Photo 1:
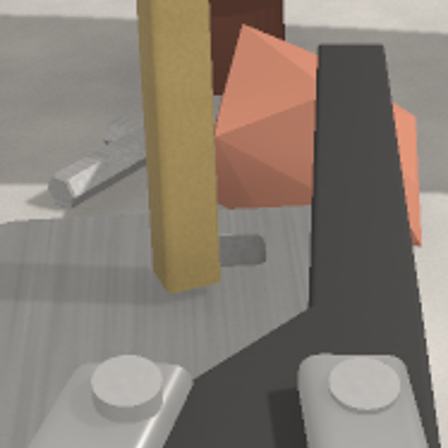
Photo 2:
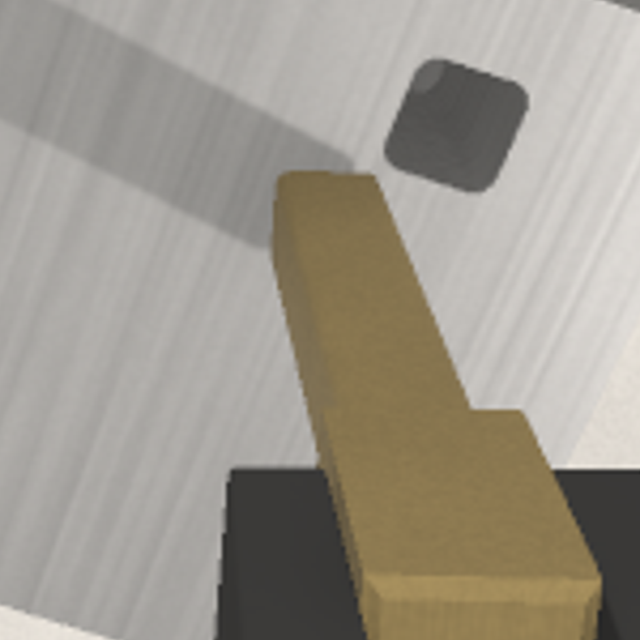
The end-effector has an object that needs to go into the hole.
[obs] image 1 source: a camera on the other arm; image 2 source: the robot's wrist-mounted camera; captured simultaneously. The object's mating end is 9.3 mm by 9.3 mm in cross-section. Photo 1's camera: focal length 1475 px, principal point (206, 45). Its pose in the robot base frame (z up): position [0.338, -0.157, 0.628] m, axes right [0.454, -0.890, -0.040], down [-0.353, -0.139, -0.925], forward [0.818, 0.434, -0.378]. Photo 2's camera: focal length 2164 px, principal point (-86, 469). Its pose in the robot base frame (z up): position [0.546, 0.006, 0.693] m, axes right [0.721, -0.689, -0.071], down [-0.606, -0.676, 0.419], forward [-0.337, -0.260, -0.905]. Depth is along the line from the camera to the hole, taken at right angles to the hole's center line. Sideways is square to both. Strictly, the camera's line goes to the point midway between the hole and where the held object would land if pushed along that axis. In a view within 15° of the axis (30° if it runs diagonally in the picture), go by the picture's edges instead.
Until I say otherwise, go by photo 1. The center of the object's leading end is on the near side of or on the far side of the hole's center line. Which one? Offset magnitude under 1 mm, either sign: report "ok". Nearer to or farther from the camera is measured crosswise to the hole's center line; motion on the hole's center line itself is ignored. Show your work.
Photo 1: tip at (186, 274), hole at (234, 249)
Photo 2: tip at (324, 221), hole at (455, 126)
Let g be the gap along the axis, d the offset away from photo 1's camera, and s the offset to the right in photo 1
s ≈ -8.1 mm
In photo 1 it looks -3.7 mm out along the axis: 0.86 g + 0.5 d + 0.01 s = -3.7
In photo 2 it looks -14.0 mm across the axis (right is positive): 0.78 d + 0.63 s = -14.0
Solving: g = 2.4 mm, d = -11.4 mm
So: Near side
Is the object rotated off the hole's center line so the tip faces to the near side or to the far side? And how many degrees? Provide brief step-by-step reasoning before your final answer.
If it were straight, the object would be seen about 59° from end-on
It's seen about 59° from end-on
Its rear end leans 59 - 59 = 0°
So: 0°
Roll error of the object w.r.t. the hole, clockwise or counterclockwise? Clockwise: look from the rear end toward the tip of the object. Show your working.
Across its tip, its midline runs from (159, 280) to (213, 268)
Matched to the hole, that would run from (157, 275) to (214, 272)
So it's rolled about 18° counterclockwise
So: Counterclockwise
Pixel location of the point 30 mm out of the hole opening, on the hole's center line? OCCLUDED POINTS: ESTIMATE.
(228, 90)
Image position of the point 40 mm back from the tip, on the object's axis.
(174, 48)
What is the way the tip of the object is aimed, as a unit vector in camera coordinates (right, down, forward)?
[0.04, 0.93, 0.38]
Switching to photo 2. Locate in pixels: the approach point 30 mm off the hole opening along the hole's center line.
(516, 234)
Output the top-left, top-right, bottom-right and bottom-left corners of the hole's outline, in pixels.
(423, 53), (535, 90), (487, 198), (377, 162)
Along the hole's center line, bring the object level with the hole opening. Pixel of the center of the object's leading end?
(321, 212)
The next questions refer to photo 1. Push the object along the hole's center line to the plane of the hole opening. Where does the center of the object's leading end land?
(187, 287)
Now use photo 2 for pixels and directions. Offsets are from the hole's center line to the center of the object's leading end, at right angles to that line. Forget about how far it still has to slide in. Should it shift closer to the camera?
Yes
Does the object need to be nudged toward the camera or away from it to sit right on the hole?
Toward it
